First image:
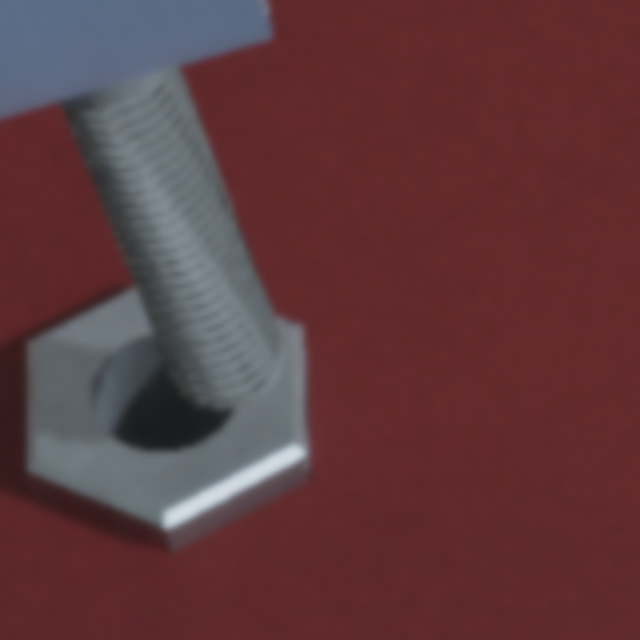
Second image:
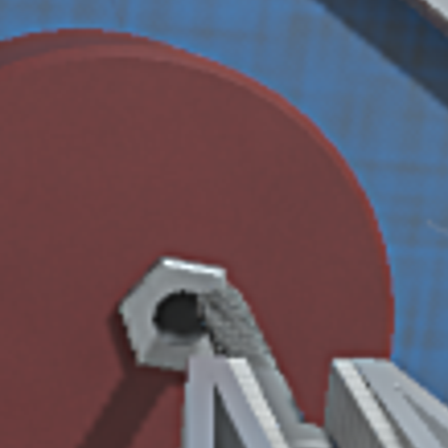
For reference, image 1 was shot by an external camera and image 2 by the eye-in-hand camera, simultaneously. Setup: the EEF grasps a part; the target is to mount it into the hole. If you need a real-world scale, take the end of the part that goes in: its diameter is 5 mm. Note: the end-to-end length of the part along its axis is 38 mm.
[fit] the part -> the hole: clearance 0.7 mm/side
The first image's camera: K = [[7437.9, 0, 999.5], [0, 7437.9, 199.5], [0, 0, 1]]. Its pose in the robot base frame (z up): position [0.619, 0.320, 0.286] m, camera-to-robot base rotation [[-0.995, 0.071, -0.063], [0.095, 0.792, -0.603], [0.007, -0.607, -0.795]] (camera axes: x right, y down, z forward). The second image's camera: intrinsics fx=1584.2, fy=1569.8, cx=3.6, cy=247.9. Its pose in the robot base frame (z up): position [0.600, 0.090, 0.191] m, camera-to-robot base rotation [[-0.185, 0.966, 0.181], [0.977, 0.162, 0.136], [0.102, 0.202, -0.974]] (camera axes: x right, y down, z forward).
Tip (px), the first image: [229, 364]
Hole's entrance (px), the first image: [165, 392]
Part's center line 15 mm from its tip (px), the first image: [143, 145]
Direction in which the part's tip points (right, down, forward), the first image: [0.15, 0.60, 0.78]
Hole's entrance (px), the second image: [181, 318]
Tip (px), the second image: [219, 306]
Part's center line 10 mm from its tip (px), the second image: [238, 344]
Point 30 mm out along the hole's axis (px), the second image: [253, 401]
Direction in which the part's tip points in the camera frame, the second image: [-0.05, -0.35, 0.94]
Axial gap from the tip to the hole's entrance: 4.9 mm
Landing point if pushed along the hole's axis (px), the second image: [209, 295]
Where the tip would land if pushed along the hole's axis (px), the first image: [238, 432]

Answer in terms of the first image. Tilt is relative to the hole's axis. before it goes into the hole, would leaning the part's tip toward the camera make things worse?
yes

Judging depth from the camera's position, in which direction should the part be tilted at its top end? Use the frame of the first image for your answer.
Toward the camera's position

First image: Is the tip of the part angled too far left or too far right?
Too far right

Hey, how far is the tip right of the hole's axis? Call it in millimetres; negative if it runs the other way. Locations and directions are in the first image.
+2.8

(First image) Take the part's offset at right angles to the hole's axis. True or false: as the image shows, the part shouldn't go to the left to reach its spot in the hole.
False

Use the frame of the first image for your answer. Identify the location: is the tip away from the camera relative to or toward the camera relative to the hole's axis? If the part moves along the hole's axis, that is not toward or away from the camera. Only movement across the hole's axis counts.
Toward

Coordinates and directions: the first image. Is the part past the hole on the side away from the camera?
No

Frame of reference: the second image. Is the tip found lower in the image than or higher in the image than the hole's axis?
Higher
